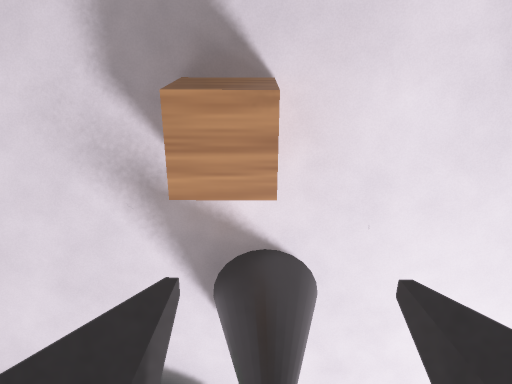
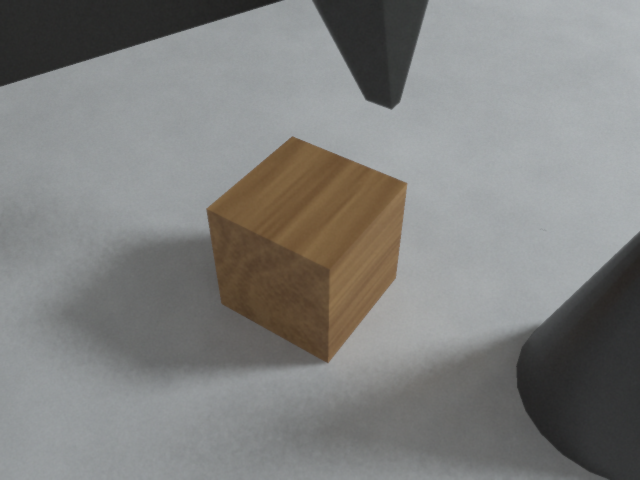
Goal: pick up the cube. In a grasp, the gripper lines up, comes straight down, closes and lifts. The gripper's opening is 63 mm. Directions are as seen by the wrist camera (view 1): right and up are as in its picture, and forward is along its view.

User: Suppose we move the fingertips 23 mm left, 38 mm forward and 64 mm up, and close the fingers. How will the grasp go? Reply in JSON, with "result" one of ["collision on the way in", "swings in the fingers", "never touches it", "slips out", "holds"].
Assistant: {"result": "holds"}

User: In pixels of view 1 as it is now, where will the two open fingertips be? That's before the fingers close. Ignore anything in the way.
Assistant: (139, 97) and (301, 99)

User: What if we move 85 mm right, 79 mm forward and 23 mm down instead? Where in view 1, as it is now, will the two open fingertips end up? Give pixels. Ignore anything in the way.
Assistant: (383, 293) and (510, 294)
